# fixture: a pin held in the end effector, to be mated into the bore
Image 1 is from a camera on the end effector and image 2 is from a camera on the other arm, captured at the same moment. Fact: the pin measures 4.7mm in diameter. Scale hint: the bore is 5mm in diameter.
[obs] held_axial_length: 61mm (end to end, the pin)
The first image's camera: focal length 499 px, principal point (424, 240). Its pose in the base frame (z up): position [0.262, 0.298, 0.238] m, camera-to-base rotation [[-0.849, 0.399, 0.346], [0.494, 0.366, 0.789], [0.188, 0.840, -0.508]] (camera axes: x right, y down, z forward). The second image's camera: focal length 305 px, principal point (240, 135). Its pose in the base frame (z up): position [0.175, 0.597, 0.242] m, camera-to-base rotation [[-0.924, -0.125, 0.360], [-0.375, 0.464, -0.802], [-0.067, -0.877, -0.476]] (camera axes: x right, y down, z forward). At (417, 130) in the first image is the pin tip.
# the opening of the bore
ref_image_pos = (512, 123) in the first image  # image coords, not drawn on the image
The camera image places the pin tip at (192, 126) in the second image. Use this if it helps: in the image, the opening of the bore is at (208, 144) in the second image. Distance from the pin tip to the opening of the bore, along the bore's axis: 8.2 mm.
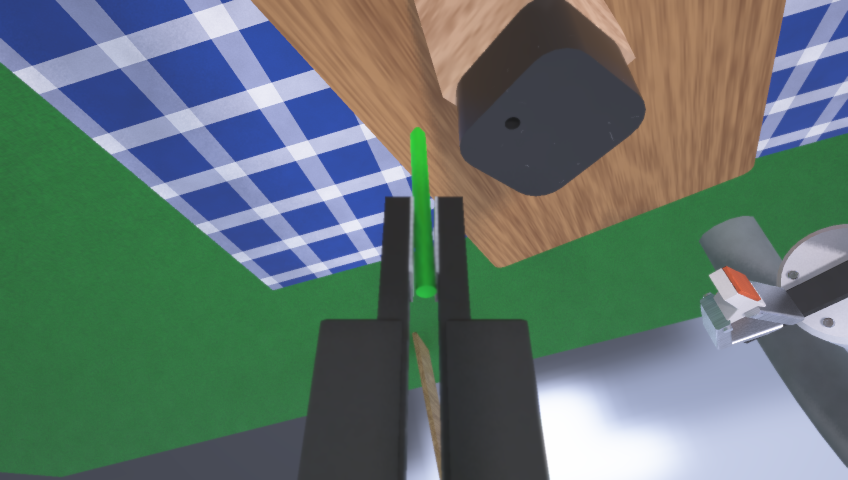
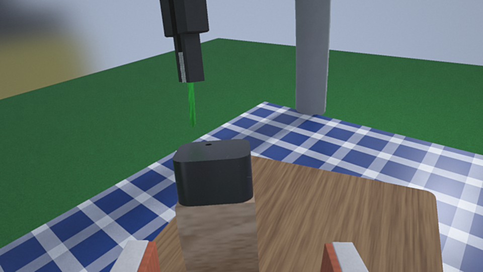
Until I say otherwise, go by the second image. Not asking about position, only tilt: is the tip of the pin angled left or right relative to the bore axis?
Left

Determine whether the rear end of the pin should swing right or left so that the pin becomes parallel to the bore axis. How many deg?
3° left

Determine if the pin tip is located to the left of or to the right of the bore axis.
Left

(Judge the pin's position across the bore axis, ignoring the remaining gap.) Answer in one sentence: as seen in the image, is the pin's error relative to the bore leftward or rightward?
Its error is leftward.

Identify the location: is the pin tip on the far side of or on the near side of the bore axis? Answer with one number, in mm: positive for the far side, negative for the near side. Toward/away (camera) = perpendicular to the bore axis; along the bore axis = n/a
29.1

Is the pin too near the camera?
No
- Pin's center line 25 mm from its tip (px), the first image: (420, 184)
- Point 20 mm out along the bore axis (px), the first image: (520, 165)
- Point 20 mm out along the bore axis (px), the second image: (205, 118)
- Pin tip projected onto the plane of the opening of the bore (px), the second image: (193, 136)
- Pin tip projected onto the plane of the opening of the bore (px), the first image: (417, 113)
